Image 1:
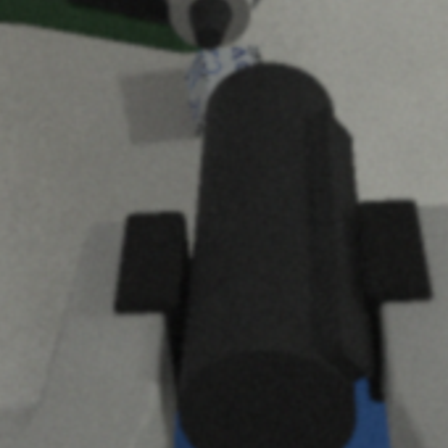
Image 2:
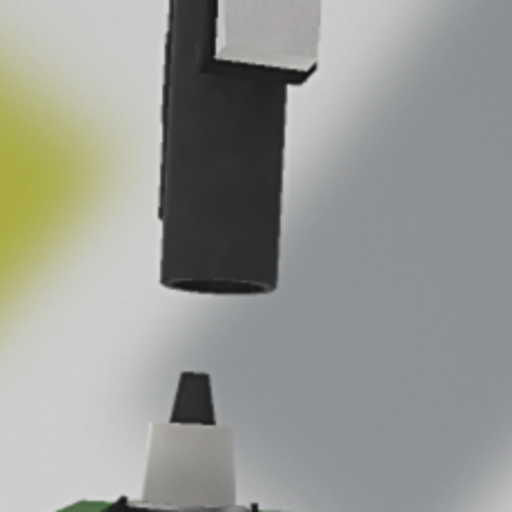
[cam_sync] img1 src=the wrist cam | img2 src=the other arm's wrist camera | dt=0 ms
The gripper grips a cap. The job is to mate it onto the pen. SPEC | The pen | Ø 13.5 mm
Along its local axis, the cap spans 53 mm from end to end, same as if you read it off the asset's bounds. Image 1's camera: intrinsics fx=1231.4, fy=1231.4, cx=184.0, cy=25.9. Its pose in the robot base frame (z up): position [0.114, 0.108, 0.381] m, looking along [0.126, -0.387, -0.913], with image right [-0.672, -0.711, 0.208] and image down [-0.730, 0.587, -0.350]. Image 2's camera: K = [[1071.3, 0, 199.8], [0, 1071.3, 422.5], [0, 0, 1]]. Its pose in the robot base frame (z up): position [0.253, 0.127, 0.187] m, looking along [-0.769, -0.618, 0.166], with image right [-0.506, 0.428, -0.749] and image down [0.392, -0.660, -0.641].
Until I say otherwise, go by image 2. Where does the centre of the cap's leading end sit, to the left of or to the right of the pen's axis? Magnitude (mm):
Right, 2.7 mm

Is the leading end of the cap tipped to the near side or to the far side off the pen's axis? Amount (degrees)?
Far side, 1°

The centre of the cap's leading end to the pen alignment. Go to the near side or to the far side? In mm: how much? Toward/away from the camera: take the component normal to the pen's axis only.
Near side, 9.2 mm

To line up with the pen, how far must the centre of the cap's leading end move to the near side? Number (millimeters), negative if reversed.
9.2
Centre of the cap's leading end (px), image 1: x=269, y=116
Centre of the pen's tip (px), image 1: x=208, y=39
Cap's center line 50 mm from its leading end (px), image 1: x=267, y=391
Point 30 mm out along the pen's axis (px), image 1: x=201, y=161
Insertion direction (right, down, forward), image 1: [0.05, -0.50, 0.87]
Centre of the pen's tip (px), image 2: x=195, y=373
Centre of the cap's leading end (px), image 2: x=218, y=287
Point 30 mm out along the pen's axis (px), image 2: x=206, y=164
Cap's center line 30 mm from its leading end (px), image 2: x=228, y=89
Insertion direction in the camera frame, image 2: [-0.05, 1.00, -0.03]
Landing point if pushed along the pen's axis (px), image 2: x=213, y=379
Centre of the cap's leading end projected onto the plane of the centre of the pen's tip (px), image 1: x=268, y=62
